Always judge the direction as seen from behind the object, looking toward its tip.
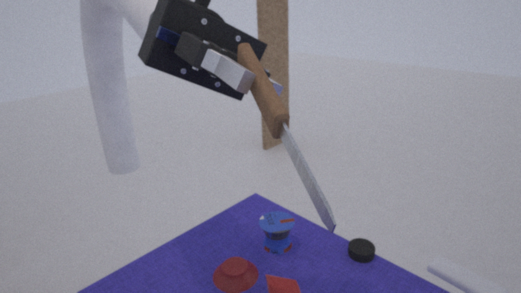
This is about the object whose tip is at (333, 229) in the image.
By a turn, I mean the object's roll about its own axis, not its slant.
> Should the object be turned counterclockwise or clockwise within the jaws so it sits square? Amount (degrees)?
31° counterclockwise
